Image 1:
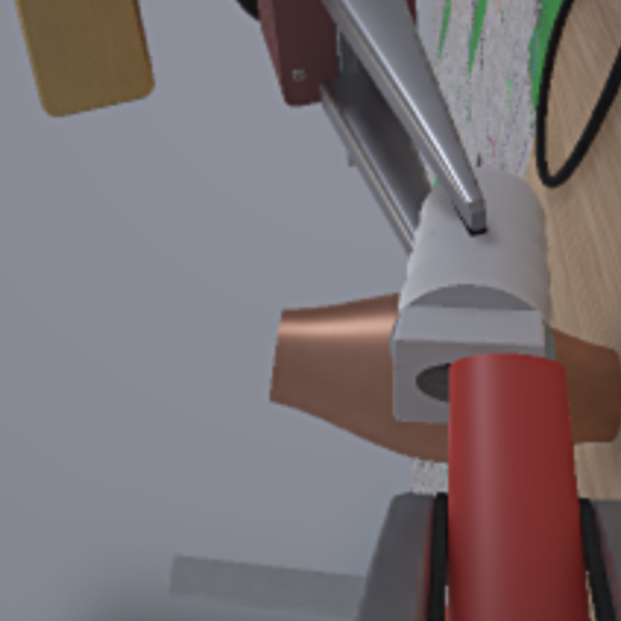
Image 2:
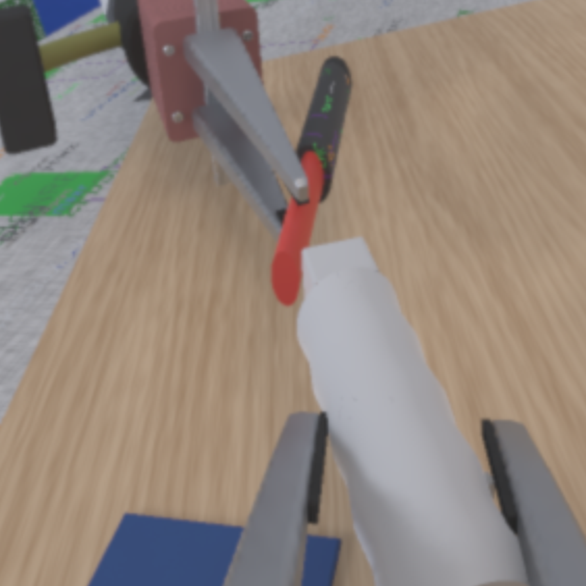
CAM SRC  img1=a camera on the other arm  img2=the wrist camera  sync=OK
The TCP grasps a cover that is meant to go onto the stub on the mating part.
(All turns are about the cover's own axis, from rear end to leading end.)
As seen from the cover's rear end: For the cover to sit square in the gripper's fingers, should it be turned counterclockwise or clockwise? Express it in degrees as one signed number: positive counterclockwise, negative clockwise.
0
